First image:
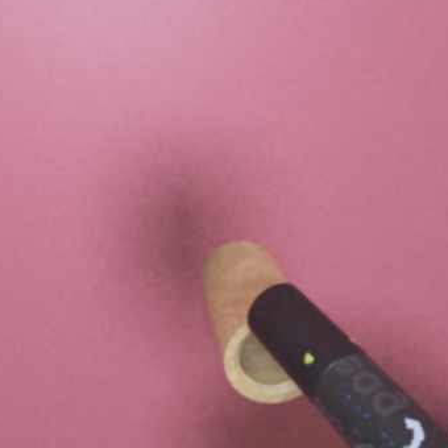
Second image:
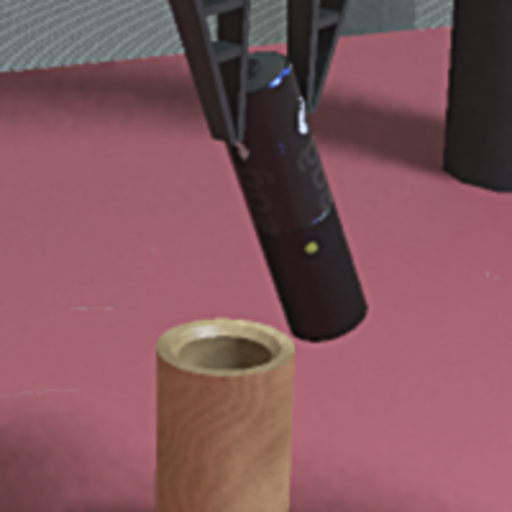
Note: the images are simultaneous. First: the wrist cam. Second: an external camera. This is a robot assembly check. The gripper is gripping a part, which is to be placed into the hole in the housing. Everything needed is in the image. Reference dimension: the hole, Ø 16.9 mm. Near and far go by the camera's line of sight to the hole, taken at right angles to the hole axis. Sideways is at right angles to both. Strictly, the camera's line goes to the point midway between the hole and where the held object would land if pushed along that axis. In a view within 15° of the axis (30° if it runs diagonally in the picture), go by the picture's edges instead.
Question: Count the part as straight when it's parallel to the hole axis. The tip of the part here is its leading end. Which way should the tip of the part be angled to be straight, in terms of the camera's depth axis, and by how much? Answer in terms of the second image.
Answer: Toward the camera, 11.9°
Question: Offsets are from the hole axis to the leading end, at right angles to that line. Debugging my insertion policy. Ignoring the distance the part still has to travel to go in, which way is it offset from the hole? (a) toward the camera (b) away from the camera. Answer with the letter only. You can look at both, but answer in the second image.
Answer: a
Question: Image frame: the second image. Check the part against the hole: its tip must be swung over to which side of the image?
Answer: Left
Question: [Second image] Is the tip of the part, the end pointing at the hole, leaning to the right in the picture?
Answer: Yes
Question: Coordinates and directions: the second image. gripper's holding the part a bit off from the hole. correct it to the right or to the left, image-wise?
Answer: to the left
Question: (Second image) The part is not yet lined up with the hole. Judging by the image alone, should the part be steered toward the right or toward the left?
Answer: Toward the left
